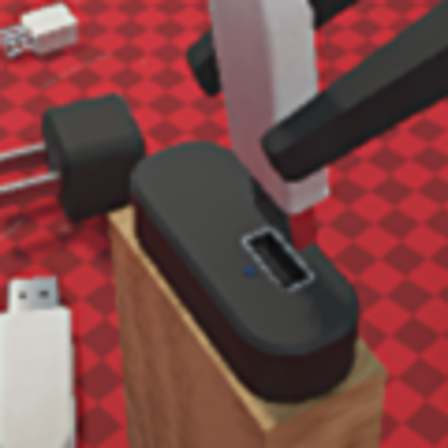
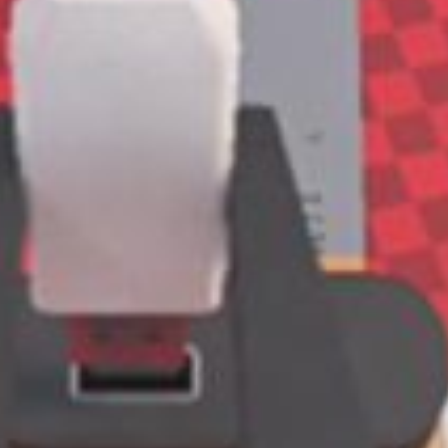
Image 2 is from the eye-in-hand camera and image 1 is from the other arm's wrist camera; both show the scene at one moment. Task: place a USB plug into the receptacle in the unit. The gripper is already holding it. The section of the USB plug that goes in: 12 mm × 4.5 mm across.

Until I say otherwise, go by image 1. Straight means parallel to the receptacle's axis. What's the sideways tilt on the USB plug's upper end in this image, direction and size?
Left, 6°
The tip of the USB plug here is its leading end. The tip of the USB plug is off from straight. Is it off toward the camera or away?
away
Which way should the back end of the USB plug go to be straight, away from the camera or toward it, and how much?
Away from the camera, 5 degrees.
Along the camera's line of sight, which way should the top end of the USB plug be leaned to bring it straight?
Away from the camera
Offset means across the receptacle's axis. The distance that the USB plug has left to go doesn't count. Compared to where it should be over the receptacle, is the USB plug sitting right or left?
right
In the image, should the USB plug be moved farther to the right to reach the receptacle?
No
